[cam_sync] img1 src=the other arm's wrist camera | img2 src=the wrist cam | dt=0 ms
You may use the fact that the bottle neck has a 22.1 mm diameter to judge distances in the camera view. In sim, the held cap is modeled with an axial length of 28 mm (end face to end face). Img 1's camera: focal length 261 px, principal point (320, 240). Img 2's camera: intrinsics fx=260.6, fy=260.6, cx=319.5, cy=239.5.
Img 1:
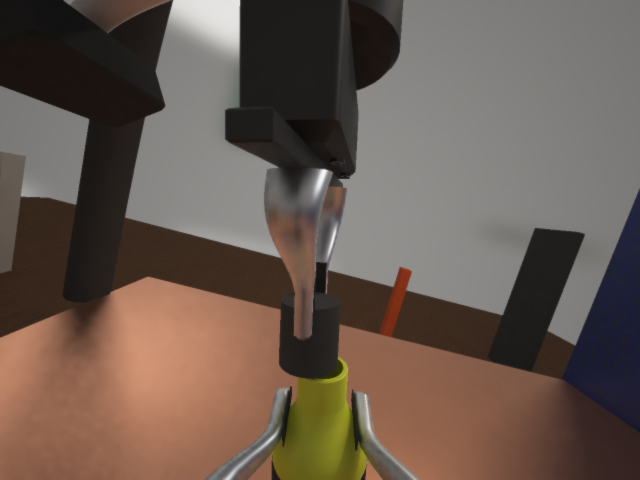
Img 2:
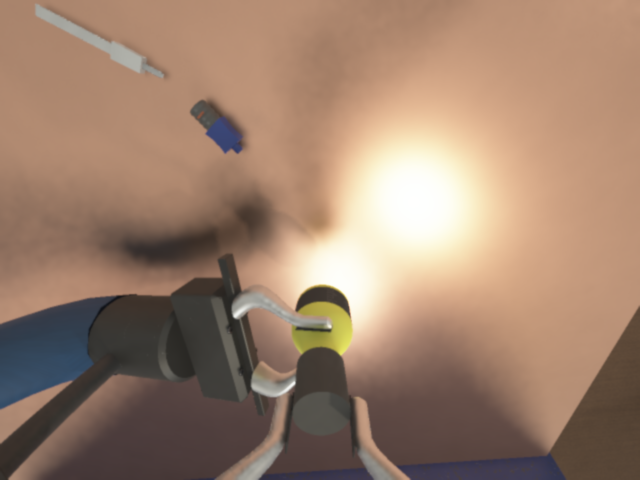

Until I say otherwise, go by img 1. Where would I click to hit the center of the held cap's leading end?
(308, 361)
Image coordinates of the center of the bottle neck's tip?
(322, 365)
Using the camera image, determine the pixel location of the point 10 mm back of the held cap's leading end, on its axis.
(309, 339)
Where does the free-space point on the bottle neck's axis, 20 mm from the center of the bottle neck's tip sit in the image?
(324, 322)
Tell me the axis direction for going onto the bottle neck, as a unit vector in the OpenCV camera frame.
[-0.04, 0.99, 0.12]
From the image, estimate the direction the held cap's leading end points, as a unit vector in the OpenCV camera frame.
[-0.05, 1.00, 0.07]
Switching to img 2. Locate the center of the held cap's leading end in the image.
(320, 365)
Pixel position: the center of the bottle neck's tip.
(320, 373)
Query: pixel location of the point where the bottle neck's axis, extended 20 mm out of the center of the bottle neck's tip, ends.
(318, 406)
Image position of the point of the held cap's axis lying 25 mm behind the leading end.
(321, 407)
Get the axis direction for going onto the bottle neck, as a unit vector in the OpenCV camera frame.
[0.04, -0.31, 0.95]
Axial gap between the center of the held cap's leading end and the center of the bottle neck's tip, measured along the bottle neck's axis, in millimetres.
1.1 mm
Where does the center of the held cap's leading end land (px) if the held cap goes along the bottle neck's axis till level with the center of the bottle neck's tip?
(320, 364)
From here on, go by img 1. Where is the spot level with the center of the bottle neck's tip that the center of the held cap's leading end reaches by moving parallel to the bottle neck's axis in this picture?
(308, 363)
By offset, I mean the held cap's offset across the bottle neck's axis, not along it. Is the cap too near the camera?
No
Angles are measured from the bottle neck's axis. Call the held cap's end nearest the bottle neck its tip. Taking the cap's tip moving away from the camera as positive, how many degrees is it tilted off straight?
-3.0°
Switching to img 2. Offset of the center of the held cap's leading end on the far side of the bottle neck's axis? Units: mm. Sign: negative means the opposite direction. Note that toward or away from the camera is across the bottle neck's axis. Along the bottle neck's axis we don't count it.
-6.7
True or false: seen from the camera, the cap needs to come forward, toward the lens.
False
